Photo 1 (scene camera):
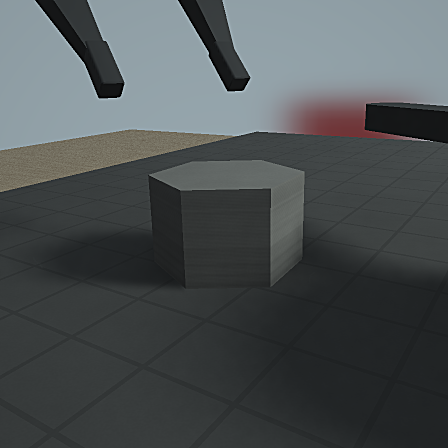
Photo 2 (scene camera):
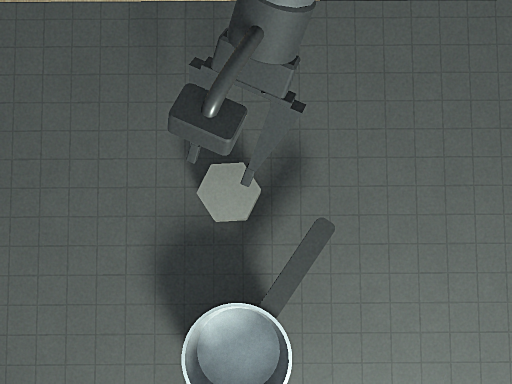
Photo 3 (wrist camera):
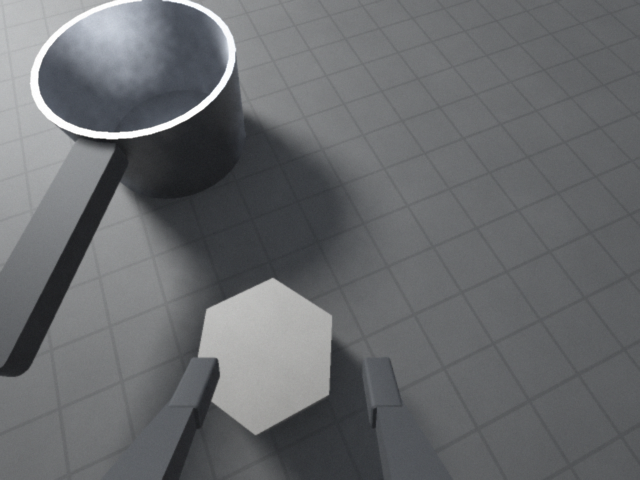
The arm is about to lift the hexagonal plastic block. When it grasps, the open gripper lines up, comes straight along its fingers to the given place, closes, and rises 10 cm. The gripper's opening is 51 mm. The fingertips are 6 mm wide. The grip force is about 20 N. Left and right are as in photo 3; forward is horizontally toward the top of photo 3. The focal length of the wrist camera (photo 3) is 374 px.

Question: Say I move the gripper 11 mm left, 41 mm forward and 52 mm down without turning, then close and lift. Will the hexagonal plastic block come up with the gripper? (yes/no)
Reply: no

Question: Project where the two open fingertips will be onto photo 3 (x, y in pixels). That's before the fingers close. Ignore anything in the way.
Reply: (231, 296) and (327, 296)

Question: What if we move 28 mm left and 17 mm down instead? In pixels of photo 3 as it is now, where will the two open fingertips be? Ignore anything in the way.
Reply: (161, 372) and (288, 371)

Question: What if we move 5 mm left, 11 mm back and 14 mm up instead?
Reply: (188, 397) and (352, 397)

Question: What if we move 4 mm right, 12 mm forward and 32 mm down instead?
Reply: (248, 346) and (362, 346)

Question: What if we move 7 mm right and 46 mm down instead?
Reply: (259, 378) and (368, 377)
